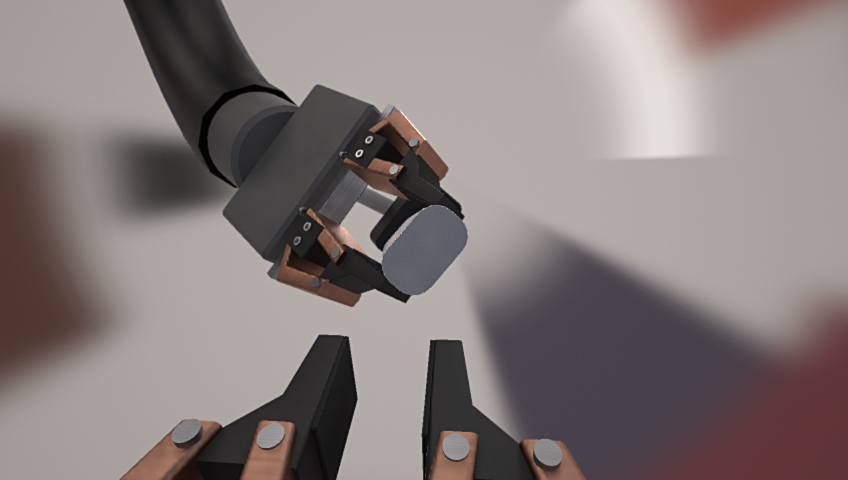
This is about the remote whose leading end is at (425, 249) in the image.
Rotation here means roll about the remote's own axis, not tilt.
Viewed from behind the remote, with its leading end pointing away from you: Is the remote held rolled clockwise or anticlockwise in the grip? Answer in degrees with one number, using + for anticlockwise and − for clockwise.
6.3
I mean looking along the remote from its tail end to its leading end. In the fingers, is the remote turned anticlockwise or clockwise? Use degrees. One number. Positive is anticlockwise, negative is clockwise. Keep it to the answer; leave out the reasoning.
6.3
